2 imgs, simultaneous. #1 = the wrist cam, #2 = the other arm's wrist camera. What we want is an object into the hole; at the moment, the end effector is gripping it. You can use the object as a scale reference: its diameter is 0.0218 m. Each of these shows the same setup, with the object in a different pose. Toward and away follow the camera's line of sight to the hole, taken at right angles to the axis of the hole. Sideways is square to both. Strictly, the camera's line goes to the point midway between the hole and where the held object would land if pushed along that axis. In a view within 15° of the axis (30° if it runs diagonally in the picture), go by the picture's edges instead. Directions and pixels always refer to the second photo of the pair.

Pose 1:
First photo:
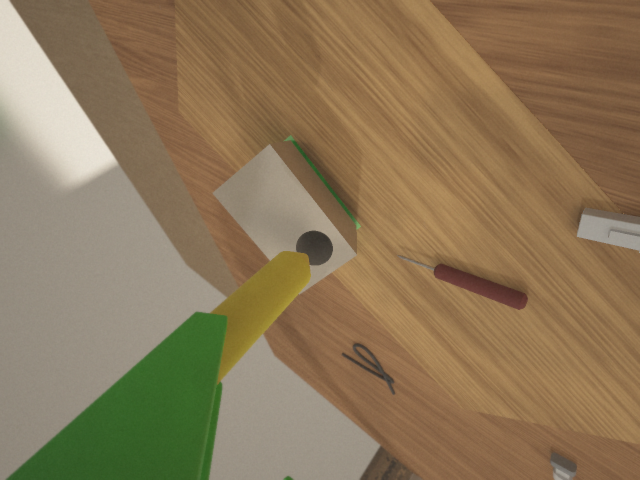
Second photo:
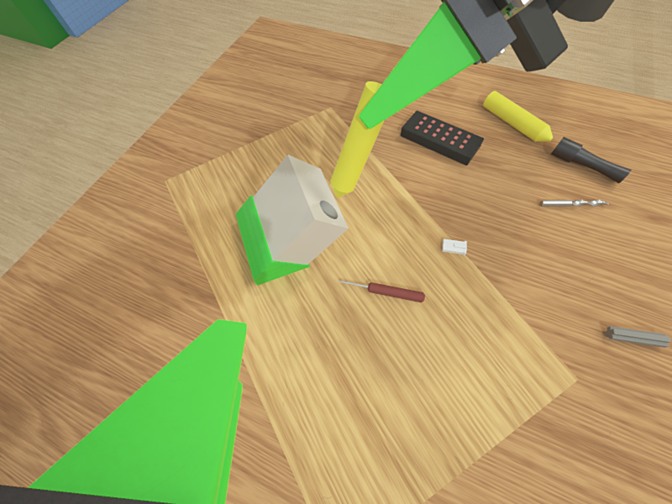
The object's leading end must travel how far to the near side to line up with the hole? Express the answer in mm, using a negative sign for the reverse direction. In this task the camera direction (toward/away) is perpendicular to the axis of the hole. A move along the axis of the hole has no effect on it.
-0.3
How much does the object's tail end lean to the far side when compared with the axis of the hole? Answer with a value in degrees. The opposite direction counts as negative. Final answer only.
-16
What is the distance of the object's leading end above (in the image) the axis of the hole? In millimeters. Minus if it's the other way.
+3.6
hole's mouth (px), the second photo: (329, 209)
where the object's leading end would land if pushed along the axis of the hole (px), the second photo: (326, 207)

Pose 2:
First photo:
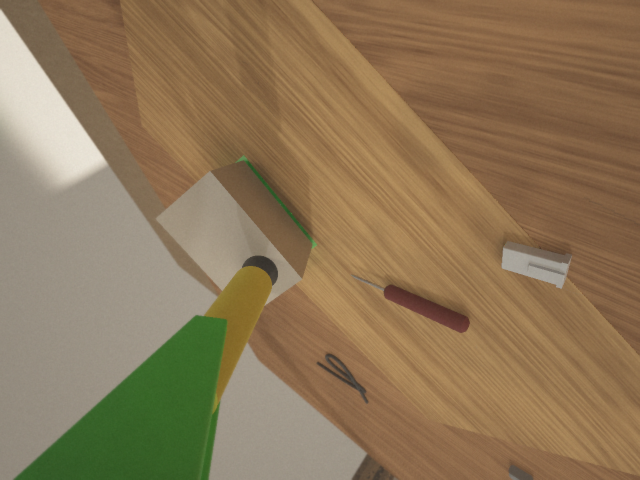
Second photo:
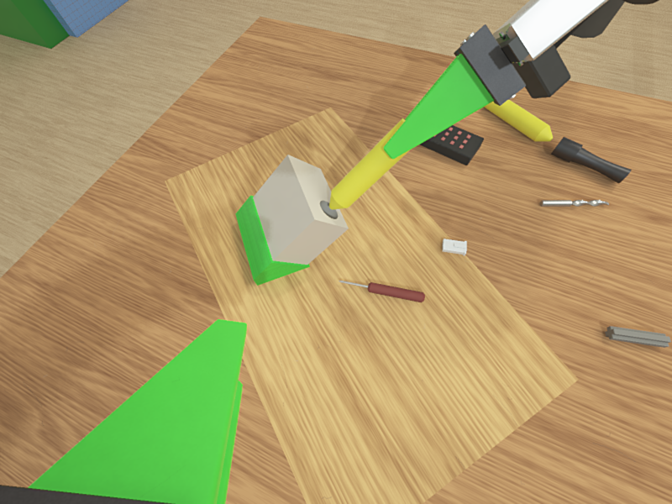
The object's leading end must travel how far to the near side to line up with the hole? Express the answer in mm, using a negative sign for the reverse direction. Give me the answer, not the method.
+0.1
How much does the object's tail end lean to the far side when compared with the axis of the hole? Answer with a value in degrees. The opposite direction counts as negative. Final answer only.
0
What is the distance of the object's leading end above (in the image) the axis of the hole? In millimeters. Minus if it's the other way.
+0.1
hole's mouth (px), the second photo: (329, 209)
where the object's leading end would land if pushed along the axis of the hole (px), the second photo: (328, 209)

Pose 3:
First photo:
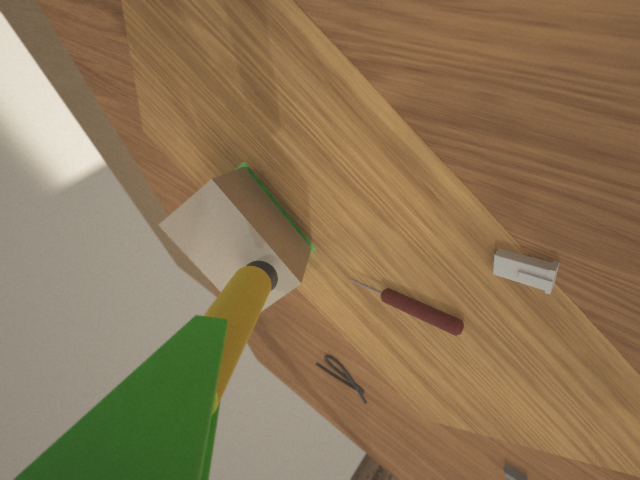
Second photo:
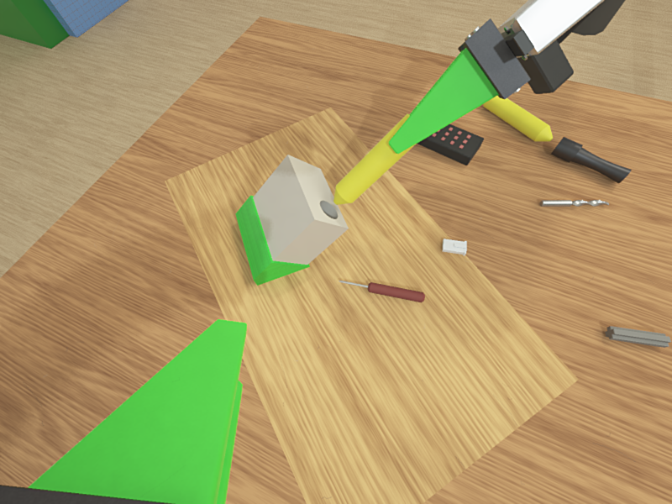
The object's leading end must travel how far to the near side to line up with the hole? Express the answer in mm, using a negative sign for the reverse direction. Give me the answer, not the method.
+5.3
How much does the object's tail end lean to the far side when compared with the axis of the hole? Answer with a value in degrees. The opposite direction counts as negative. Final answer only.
0
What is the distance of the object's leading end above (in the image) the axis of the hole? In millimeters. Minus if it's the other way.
+0.5
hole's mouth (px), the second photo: (329, 209)
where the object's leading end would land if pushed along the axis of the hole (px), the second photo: (330, 207)

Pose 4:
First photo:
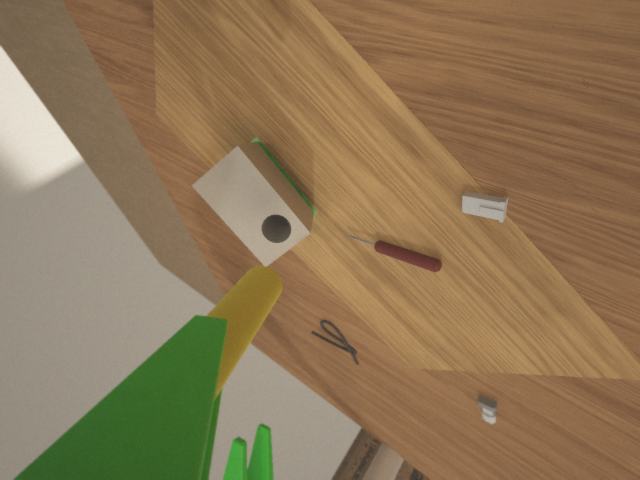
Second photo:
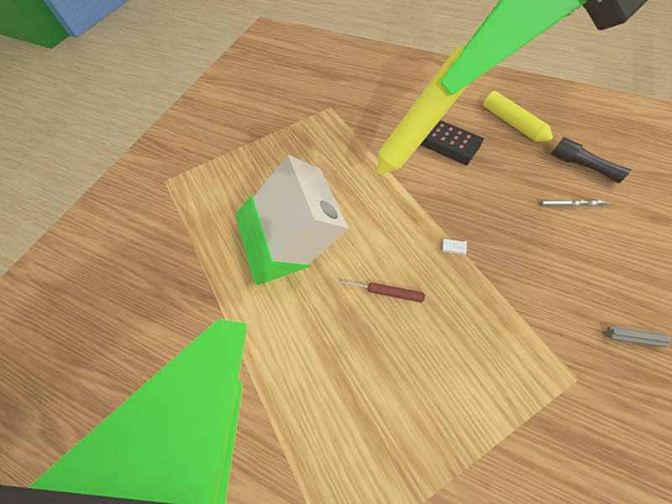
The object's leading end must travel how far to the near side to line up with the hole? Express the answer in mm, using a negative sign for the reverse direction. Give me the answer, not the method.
-8.0
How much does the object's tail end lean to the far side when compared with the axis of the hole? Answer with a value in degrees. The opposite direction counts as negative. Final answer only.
-2
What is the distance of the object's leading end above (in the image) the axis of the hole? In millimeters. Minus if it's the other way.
-7.0
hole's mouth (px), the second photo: (329, 209)
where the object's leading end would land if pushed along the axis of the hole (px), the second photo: (331, 218)

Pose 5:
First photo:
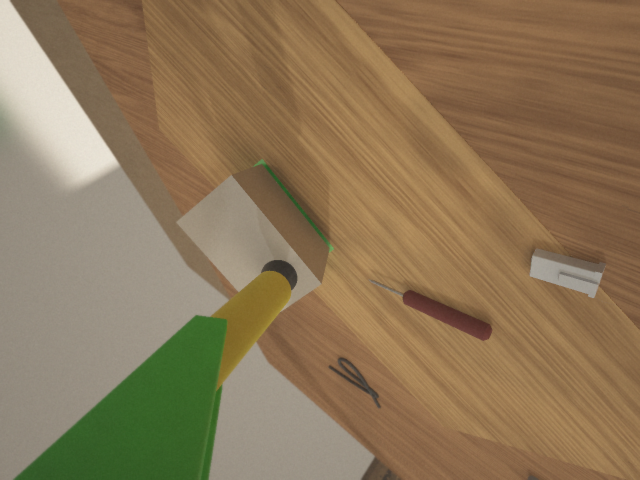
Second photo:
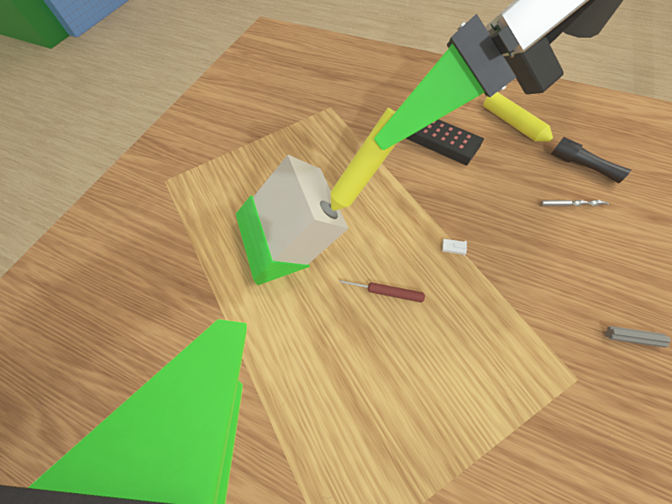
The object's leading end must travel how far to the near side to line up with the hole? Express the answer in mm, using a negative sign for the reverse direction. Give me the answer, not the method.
+0.2
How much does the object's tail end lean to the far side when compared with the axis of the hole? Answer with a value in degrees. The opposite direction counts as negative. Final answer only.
-1
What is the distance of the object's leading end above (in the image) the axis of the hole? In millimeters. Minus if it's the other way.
-2.2
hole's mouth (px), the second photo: (329, 209)
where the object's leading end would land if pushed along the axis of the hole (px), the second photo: (330, 211)
